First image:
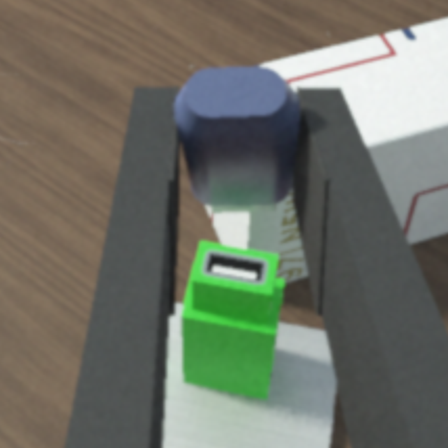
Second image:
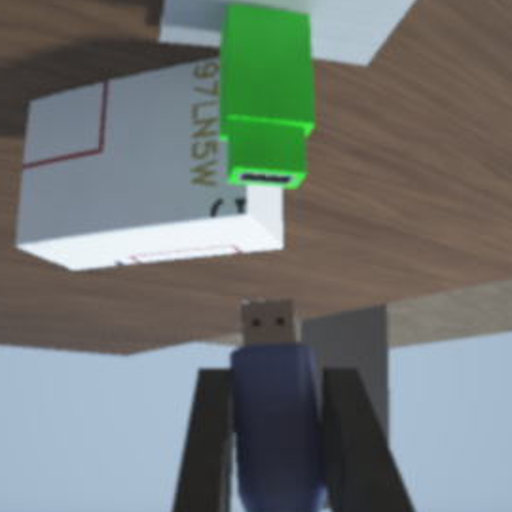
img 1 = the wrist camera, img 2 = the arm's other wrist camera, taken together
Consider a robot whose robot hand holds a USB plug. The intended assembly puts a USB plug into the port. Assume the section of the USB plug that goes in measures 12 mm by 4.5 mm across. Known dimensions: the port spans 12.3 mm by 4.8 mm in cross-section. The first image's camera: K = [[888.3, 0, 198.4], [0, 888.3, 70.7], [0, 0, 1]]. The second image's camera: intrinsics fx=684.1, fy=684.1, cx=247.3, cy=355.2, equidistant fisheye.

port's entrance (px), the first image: [235, 267]
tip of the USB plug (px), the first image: [242, 201]
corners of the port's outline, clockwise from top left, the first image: [210, 253], [264, 263], [260, 281], [205, 271]
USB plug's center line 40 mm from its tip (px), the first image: [237, 118]
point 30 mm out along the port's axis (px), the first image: [239, 185]
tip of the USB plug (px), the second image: [266, 304]
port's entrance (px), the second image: [265, 178]
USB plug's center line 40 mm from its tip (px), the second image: [280, 475]
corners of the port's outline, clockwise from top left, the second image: [243, 172], [292, 176], [287, 183], [239, 179]
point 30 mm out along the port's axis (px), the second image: [266, 295]
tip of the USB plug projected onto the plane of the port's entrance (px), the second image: [265, 168]
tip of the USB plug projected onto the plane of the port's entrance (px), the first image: [237, 293]
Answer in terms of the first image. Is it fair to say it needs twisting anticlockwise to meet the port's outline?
No
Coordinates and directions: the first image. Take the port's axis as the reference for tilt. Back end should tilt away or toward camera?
away
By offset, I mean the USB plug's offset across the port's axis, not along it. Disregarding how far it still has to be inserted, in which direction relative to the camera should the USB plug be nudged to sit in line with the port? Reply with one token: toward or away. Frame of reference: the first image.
away
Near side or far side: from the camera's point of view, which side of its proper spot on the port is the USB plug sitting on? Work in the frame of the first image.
Near side
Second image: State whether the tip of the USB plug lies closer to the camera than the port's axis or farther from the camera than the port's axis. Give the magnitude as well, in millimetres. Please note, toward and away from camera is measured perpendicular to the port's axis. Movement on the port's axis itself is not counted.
closer, 6.5 mm
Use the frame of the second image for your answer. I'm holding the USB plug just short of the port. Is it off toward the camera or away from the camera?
It's off toward the camera.
